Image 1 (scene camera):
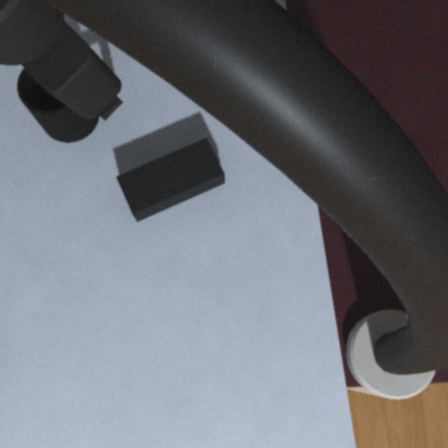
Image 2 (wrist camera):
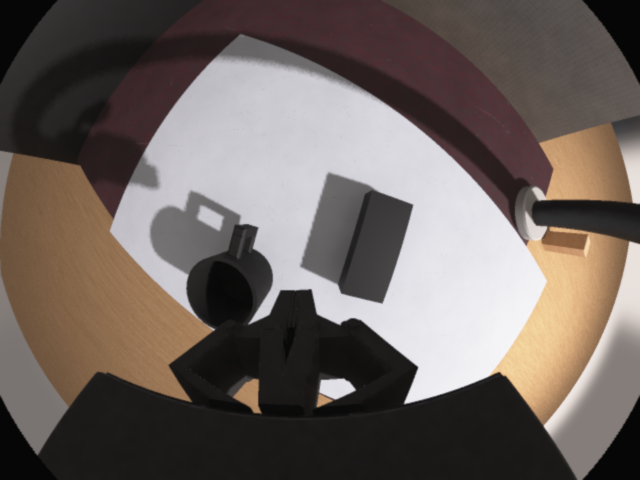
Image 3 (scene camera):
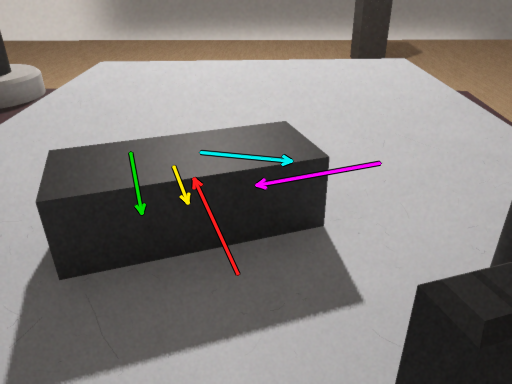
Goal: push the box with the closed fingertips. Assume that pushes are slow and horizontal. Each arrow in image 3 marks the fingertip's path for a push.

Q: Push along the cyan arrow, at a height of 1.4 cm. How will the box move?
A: It slides, and turns clockwise by about 20° (seen from above).
